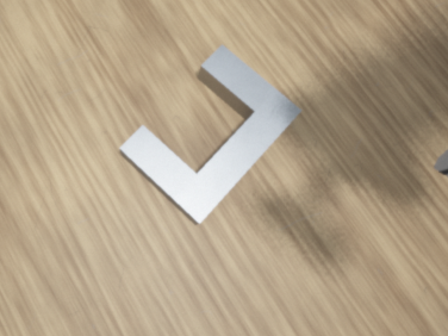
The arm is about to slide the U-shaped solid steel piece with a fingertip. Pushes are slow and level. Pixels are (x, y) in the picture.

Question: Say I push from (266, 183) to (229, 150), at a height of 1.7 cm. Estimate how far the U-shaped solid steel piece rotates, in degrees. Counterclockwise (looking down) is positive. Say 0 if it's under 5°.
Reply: 0
